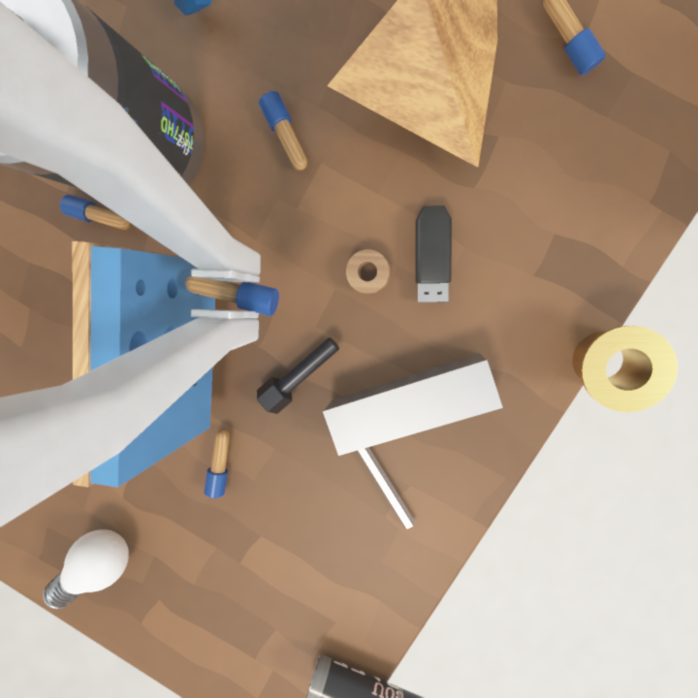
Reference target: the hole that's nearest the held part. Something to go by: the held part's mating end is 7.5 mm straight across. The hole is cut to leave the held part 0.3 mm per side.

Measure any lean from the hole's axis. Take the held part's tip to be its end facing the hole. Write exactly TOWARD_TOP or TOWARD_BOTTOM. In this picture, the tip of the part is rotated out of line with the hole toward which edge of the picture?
TOWARD_TOP
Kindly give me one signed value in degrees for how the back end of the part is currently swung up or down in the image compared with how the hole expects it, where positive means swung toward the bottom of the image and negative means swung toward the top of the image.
+7.9°
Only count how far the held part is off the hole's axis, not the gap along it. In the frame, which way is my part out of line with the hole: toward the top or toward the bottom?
top
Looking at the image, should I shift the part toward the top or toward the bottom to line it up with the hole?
Shift it toward the bottom of the image.
